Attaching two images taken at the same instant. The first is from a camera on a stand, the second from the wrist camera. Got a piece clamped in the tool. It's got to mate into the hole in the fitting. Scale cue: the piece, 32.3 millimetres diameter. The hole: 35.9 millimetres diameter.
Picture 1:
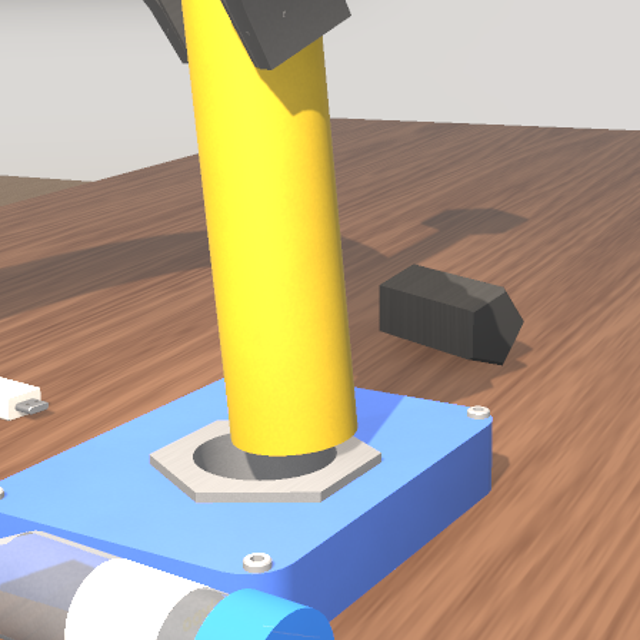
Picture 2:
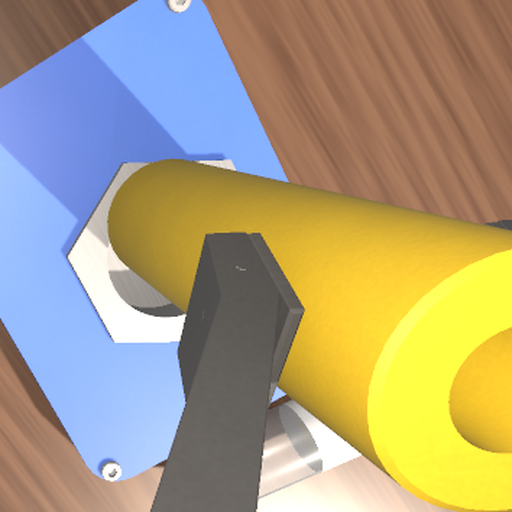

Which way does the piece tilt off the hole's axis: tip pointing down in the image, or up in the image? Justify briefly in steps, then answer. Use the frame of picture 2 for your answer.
Tip at (166, 219)
50 mm back along its center line: (233, 251)
If it were straight, that would be at (241, 234)
The difference has a component of 18.7 px down in the image
At about 4.87 px/mm, that's 18.7 / 4.87 = 3.8 mm
Its back end leans asin(3.8 / 50) = 4° that way, so its tip points up in the image
Final answer: Up
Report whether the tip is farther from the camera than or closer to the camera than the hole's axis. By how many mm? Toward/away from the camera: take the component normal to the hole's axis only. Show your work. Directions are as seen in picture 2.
Picture 2: tip at (166, 219), hole at (171, 254)
Picture 1: tip at (294, 431), hole at (265, 453)
Let g be the gap along the axis, d the offset away from picture 2's camera, and s the offset downward in picture 2
s ≈ -8.7 mm
In picture 2 it looks -4.5 mm out along the axis: 0.33 g + 0.94 d + 0.05 s = -4.5
In picture 1 it looks 5.2 mm out along the axis: 0.94 g - 0.35 d - 0.06 s = 5.2
Solving: g = 3.0 mm, d = -5.4 mm
Final answer: 5.4 mm closer
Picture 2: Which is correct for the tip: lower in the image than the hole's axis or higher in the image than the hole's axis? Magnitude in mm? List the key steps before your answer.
Tip at (166, 219), hole at (171, 254)
Gap along the axis ≈ 3.0 mm
Pushed straight in, it lands at (163, 219)
Its miss has a component of 32.3 px up in the image
Scale that way ≈ 3.72 px/mm
Offset = 32.3 / 3.72 = 8.7 mm
Final answer: 8.7 mm higher
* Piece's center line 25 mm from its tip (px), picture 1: (284, 337)
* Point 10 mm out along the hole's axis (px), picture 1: (264, 415)
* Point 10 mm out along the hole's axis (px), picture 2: (183, 258)
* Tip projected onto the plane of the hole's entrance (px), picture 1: (294, 443)
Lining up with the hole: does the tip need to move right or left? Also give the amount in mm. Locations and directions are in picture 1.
7.5 mm left
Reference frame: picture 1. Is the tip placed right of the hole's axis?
Yes
